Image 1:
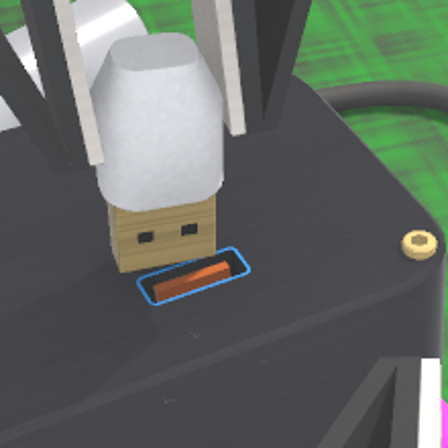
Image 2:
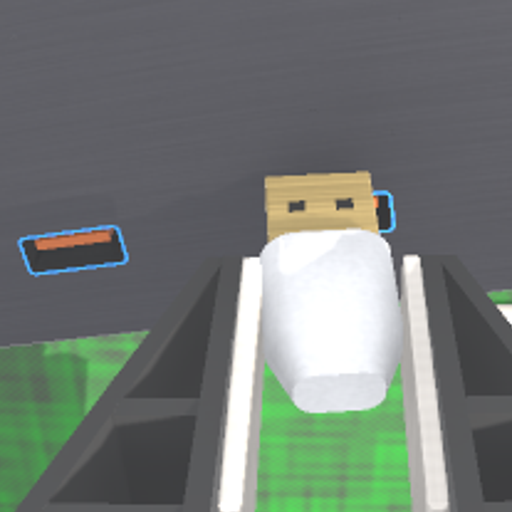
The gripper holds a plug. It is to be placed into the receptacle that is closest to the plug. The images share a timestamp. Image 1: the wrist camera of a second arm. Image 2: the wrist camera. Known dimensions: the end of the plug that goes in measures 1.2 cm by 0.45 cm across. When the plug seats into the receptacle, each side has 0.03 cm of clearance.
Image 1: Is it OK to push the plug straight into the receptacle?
Not yet. Tilt the plug's rear end 5° to the left and 8° further from the camera, pivoting on its tip. Roll it 8° anticlockwise, as seen from its rear end. Move the plug 3.1 mm to the right and 4.2 mm nearer to the camera. Then slide it straight in.
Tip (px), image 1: [164, 252]
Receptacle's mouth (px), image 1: [193, 275]
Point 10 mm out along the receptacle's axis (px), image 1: [183, 211]
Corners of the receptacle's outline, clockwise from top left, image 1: [137, 280], [232, 248], [249, 271], [153, 304]
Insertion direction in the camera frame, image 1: [-0.05, 0.68, 0.73]
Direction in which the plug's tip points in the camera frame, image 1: [-0.17, 0.59, 0.79]
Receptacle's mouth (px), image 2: [338, 217]
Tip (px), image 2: [317, 188]
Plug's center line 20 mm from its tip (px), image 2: [330, 312]
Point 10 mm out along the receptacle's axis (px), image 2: [338, 266]
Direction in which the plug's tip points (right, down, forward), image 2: [-0.09, -0.71, 0.69]
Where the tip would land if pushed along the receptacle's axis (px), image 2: [317, 184]
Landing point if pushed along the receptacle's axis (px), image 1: [165, 258]
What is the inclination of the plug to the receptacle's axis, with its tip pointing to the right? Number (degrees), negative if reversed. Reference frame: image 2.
-4
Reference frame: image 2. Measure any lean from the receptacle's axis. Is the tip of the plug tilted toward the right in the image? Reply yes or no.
no
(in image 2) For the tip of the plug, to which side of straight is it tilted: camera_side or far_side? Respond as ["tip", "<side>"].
["tip", "camera_side"]
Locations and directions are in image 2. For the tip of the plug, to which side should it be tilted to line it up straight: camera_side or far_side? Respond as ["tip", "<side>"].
["tip", "far_side"]
